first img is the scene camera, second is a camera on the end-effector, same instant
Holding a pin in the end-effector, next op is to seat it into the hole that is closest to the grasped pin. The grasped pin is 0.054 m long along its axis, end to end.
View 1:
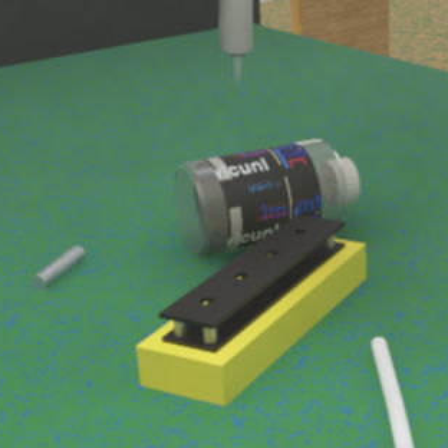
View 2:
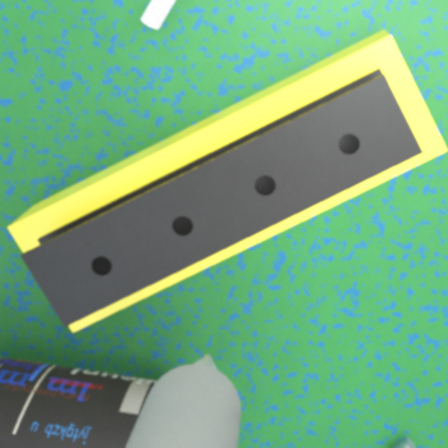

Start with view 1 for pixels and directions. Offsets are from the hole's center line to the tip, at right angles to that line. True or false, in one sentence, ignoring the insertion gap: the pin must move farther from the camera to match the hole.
False, it must not move farther from the camera.
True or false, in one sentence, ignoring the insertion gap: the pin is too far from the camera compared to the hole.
True, it is too far from the camera.
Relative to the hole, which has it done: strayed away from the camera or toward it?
away
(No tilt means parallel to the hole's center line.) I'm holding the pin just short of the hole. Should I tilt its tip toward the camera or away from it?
Toward the camera.
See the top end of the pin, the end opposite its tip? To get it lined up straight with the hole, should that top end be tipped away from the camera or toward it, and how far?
Away from the camera, 11 degrees.
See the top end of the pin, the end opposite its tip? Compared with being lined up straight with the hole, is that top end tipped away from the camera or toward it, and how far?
Toward the camera, 11 degrees.
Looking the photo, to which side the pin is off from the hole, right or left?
Right
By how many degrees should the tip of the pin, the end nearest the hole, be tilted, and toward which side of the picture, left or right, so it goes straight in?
3° to the right
